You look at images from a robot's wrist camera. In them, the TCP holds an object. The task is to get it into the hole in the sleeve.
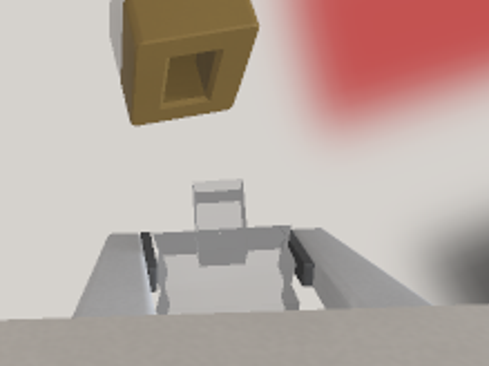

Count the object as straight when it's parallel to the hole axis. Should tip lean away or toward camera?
away

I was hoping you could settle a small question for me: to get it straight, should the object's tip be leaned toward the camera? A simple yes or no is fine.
No

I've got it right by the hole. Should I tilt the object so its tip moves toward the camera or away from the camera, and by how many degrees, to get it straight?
Tip away from the camera, 5°

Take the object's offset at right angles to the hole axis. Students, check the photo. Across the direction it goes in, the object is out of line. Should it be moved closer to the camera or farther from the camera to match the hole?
Closer

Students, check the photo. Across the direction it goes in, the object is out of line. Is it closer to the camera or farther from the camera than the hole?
Farther

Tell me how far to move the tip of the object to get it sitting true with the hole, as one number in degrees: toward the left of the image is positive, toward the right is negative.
11°
